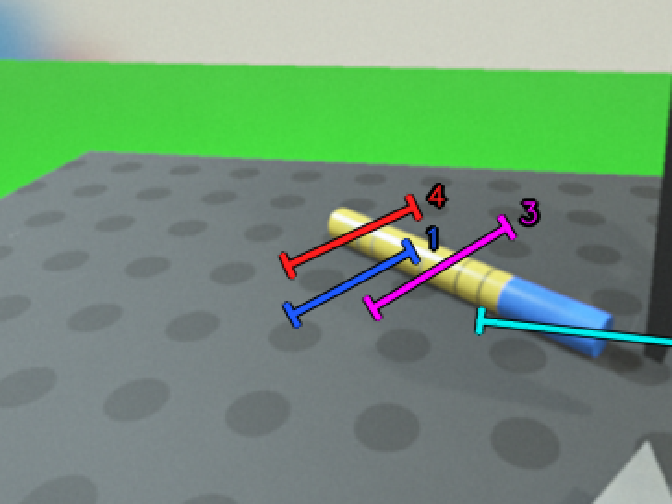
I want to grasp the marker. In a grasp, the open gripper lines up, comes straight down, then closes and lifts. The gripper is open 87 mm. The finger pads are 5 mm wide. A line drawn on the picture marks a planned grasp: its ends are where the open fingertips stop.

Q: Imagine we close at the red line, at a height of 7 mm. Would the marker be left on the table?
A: No.
